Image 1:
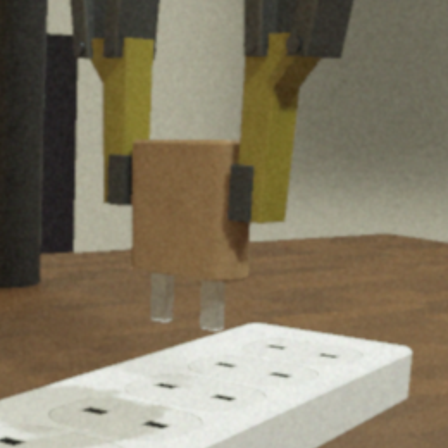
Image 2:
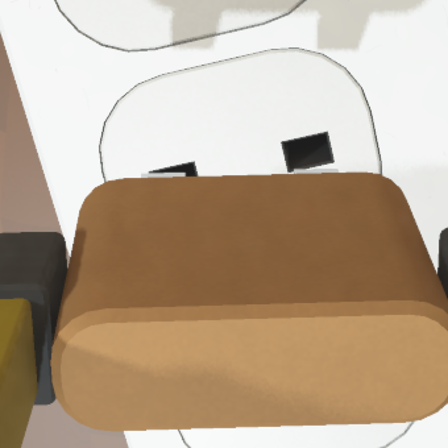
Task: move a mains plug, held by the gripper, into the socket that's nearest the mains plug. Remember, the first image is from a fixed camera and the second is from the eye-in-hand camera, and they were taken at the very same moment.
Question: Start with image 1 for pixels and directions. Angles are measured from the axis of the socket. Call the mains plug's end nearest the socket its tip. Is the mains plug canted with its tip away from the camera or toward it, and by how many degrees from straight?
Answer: Tip toward the camera, 2.0°

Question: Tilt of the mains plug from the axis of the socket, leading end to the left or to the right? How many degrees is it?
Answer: Right, 1.2 degrees

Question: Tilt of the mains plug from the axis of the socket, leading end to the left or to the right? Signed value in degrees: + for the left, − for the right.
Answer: -1.2

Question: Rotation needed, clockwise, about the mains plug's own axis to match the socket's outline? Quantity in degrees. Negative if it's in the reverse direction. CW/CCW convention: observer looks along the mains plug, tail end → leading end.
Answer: -12.4

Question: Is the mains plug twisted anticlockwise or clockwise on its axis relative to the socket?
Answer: Clockwise

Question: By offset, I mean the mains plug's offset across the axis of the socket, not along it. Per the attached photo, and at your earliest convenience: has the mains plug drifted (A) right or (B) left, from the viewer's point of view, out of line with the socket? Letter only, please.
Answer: B

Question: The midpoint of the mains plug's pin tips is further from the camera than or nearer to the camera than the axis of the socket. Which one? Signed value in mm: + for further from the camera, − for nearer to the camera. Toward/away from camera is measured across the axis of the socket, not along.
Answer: -4.2

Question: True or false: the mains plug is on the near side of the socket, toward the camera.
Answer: True
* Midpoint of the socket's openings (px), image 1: [194, 391]
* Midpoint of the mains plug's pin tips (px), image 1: [186, 324]
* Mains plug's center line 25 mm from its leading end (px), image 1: [188, 245]
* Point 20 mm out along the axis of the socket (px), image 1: [197, 331]
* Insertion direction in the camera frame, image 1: [-0.03, 0.97, 0.25]
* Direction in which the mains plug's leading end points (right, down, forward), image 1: [-0.01, 0.98, 0.22]
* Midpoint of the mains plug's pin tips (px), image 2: [239, 182]
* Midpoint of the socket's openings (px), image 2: [241, 167]
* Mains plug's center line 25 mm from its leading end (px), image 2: [246, 251]
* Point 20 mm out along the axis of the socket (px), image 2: [240, 211]
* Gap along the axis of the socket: 23.1 mm
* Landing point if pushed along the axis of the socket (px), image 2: [240, 133]
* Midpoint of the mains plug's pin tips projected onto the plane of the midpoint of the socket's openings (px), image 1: [182, 394]
